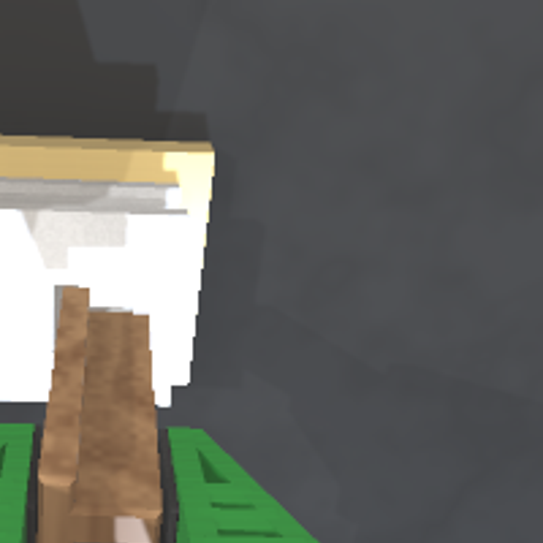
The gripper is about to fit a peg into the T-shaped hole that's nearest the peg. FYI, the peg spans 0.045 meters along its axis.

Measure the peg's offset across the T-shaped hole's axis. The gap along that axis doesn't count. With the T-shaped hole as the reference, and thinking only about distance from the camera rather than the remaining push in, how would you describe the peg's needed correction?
Further from the camera
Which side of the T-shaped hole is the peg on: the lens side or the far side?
the lens side
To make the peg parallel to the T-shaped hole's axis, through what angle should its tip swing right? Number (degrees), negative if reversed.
-2.2
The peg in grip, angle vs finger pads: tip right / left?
Right
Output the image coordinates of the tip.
(105, 324)
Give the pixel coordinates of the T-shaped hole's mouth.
(92, 320)
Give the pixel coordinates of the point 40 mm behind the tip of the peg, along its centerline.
(99, 497)
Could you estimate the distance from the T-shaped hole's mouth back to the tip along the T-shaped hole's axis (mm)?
11.6 mm
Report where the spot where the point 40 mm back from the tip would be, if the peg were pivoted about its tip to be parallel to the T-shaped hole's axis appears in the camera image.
(112, 495)
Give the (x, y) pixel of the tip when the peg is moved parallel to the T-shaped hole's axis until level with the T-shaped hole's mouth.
(103, 291)
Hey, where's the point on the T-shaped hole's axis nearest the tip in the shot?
(92, 355)
